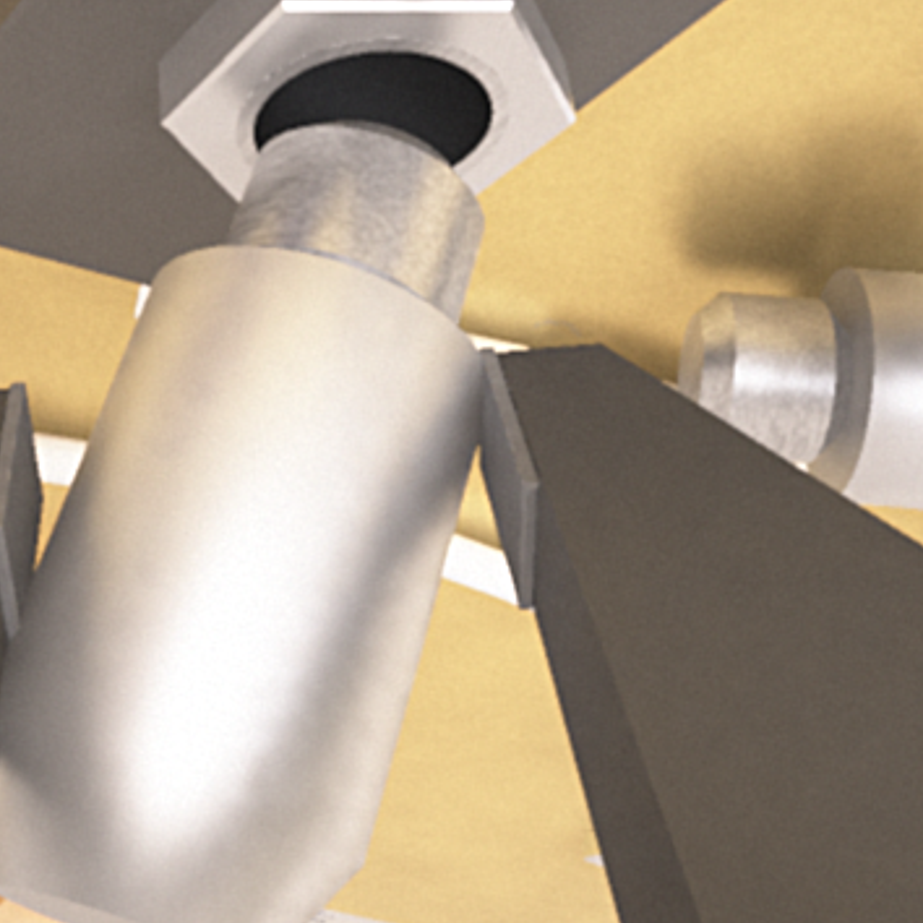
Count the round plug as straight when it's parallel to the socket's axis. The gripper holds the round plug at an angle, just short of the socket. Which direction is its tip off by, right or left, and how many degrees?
Right, 21.5 degrees
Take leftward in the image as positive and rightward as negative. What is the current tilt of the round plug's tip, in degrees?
-21.5°
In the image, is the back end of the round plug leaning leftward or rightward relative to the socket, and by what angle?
Leftward, 21.5°
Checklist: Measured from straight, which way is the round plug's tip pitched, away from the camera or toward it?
The tip is pitched 2.5° away from the camera.
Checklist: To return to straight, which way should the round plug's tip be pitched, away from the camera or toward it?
The tip should be pitched 2.5° toward the camera.
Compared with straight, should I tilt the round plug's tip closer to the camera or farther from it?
Closer to the camera.
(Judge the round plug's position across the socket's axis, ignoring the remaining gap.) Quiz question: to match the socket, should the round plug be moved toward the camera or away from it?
Toward it
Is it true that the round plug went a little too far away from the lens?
Yes
